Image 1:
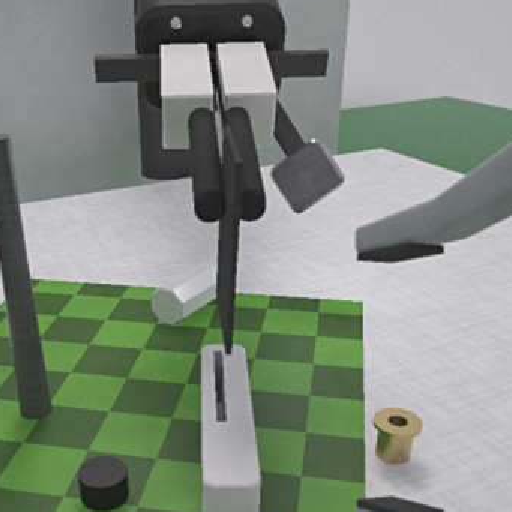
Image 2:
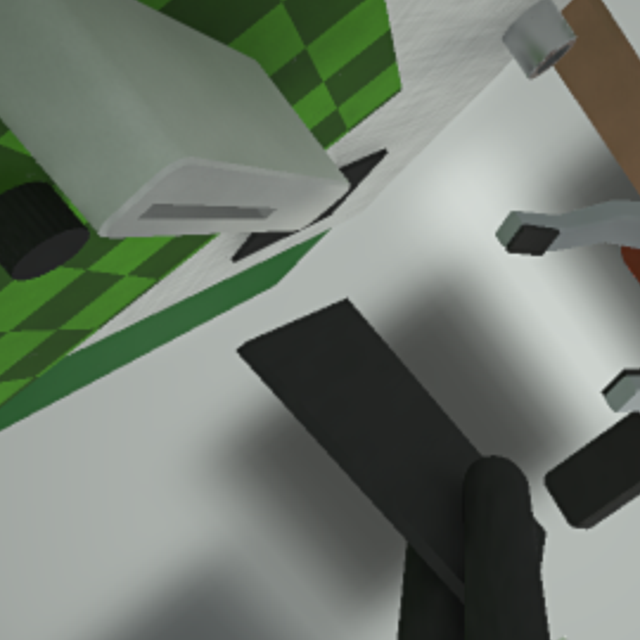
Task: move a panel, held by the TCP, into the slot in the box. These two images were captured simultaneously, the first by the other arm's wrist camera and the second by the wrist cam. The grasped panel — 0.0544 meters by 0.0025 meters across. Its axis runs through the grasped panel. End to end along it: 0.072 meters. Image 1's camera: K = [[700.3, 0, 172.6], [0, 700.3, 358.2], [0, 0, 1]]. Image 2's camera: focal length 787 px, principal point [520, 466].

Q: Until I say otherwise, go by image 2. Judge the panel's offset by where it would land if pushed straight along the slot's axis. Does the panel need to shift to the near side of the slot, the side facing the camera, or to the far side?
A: far
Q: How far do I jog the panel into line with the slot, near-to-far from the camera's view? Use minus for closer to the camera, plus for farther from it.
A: +7 mm
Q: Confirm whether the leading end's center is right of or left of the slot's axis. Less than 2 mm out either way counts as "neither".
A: neither
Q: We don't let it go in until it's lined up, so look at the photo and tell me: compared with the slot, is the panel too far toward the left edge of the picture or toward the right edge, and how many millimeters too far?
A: Toward the left edge, 1 mm
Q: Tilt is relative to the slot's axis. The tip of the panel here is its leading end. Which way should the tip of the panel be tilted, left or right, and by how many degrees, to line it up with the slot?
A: Right, 2.2 degrees
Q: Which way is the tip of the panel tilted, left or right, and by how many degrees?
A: Left, 2.2 degrees
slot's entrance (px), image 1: [219, 383]
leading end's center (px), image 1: [223, 321]
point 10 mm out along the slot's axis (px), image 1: [219, 362]
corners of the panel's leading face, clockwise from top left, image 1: [215, 293], [221, 293], [231, 355], [225, 355]
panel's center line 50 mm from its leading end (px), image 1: [229, 202]
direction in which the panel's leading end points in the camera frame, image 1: [-0.01, 0.86, 0.51]
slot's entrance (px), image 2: [219, 212]
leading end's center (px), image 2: [300, 319]
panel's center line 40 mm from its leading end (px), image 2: [436, 475]
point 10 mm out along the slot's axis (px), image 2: [253, 255]
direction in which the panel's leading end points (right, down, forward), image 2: [-0.63, -0.75, -0.20]
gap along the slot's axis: 26 mm
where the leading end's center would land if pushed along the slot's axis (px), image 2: [209, 207]
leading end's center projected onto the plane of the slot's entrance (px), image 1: [222, 375]
